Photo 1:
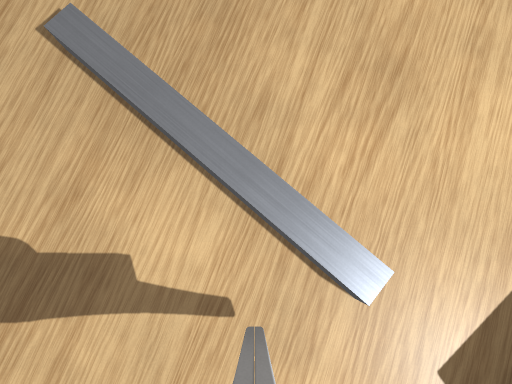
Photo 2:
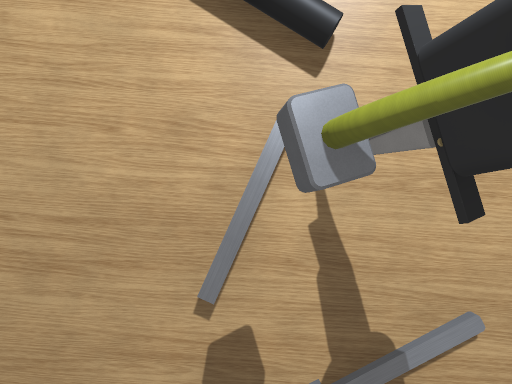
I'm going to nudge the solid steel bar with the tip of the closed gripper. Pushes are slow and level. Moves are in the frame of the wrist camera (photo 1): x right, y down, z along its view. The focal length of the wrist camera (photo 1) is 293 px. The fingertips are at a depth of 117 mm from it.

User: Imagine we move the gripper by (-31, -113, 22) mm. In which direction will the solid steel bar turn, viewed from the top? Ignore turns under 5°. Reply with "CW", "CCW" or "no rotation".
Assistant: no rotation
